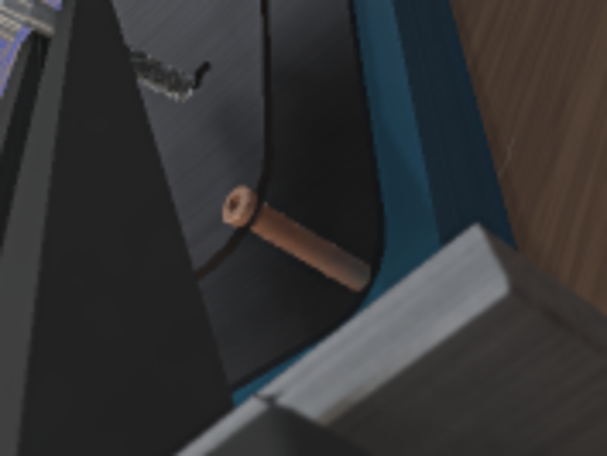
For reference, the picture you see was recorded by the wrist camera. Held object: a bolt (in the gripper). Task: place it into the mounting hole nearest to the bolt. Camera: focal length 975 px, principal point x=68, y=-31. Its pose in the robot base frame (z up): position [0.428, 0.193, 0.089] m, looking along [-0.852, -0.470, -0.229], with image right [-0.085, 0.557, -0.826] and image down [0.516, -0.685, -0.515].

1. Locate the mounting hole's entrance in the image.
x=200, y=75
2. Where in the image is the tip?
x=188, y=90
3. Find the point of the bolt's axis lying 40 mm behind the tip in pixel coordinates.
x=12, y=3
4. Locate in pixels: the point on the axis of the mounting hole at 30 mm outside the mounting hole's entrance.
x=84, y=3
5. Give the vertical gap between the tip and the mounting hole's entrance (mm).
4.1 mm
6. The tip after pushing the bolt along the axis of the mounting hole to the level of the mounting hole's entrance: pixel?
x=204, y=100
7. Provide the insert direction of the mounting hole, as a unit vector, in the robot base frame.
[0.00, 0.00, -1.00]
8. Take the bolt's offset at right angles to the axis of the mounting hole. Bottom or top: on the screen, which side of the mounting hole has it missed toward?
bottom
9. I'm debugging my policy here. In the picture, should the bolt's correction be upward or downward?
Upward
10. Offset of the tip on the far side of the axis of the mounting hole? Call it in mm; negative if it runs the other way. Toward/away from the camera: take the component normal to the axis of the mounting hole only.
-8.2
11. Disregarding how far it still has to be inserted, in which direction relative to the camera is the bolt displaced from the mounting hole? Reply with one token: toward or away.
toward
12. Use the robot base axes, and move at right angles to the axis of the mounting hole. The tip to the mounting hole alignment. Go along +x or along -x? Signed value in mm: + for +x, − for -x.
-9.1
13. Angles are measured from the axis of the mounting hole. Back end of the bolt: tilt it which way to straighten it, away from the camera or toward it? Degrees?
Toward the camera, 6°
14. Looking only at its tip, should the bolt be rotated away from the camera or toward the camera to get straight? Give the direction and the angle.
Away from the camera, 6°
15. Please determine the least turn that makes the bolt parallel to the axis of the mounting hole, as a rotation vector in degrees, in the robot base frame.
[-7, 3, 0]
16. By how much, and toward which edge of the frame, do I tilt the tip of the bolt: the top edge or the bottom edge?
5° toward the bottom edge
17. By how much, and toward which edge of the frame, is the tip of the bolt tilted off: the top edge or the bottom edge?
5° toward the top edge
